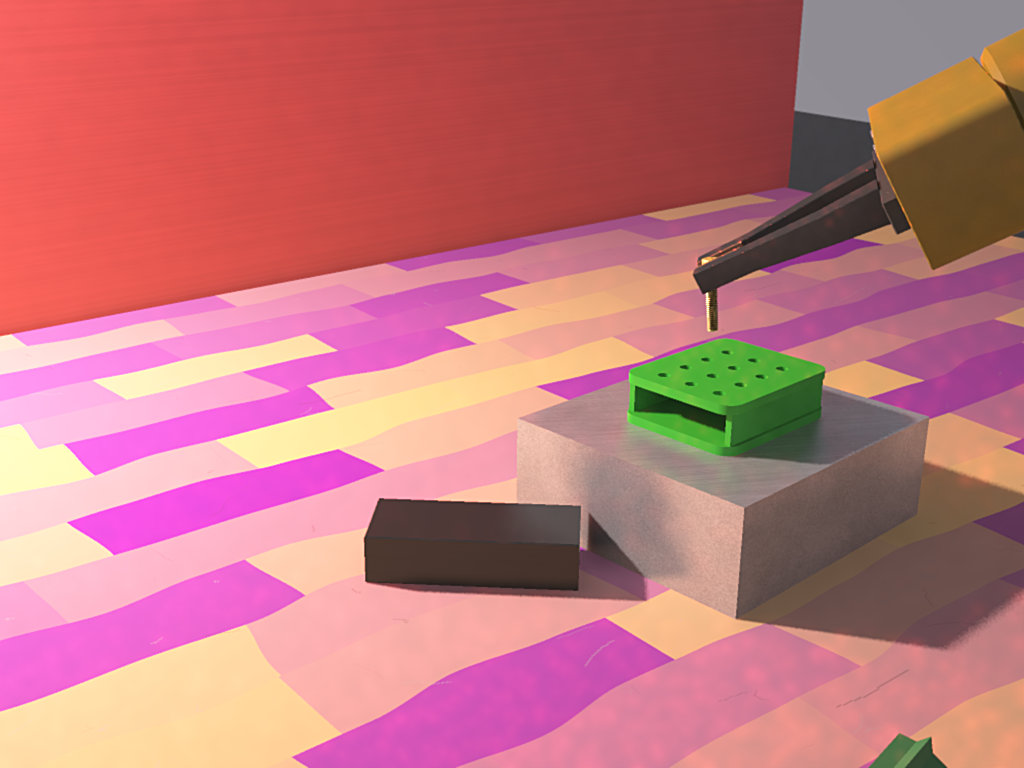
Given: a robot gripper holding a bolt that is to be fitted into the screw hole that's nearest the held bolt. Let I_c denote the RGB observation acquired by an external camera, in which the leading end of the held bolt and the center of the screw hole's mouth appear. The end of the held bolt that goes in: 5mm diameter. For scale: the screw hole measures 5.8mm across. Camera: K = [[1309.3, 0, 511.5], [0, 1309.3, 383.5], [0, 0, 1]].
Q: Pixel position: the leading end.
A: (712, 330)
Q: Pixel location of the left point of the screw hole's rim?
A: (712, 392)
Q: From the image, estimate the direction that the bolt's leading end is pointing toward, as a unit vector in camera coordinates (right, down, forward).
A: [0.08, 0.94, 0.32]
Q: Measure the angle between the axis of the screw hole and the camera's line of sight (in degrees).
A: 69.5 degrees
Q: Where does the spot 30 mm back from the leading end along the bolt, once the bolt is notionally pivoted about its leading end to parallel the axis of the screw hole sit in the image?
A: (717, 263)
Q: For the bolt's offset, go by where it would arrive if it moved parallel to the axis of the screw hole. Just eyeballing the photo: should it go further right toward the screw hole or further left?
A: It should go further right.
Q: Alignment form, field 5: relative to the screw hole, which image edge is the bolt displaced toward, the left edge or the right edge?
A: Left edge
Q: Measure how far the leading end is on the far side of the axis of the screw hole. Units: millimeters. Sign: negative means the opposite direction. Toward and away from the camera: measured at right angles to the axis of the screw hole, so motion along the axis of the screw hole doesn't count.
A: -0.9
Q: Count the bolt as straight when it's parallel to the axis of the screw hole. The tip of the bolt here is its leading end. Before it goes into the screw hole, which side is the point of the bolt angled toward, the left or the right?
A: It's angled toward the right.
